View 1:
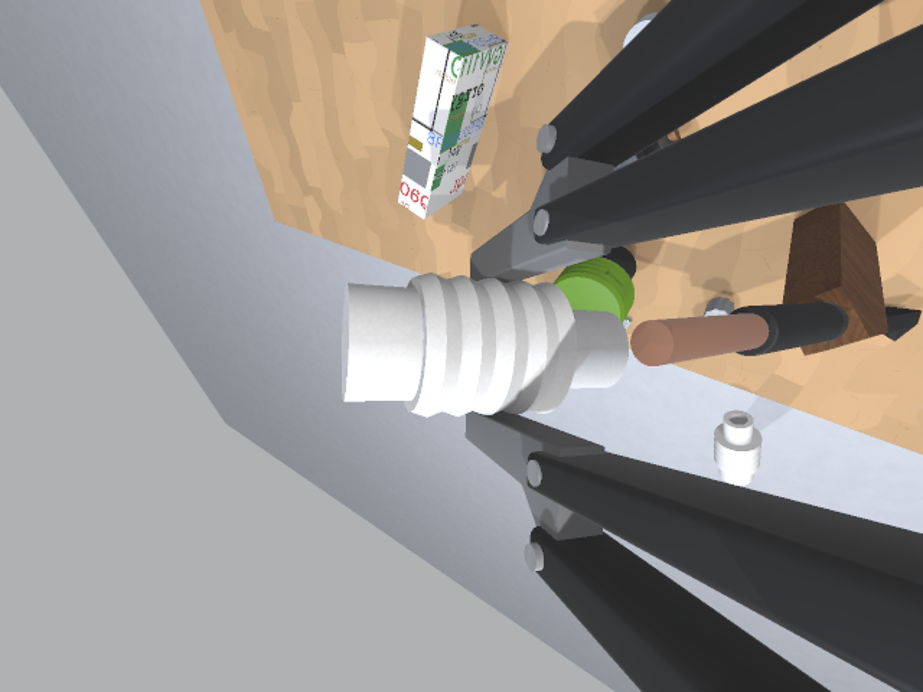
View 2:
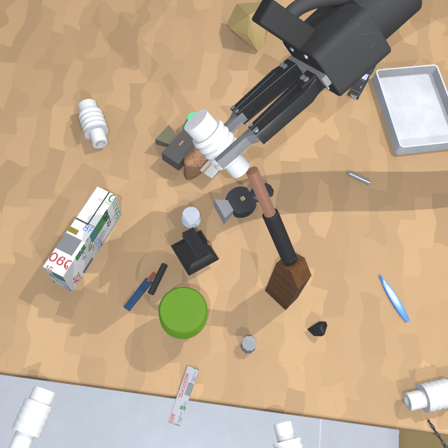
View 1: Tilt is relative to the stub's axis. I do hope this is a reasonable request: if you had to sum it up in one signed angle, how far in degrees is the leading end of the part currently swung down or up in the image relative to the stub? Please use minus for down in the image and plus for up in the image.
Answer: -7°
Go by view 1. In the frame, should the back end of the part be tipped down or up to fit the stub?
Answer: down
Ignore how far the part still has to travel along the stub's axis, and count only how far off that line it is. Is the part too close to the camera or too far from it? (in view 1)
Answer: Too far
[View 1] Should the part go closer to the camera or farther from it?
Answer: Closer
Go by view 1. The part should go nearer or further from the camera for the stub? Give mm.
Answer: Nearer, 10.2 mm.
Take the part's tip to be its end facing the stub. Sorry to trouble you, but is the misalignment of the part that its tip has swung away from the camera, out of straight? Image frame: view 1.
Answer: No
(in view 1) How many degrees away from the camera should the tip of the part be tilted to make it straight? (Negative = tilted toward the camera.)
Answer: 15°
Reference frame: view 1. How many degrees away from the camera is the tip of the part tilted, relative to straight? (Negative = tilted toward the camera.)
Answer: -15°
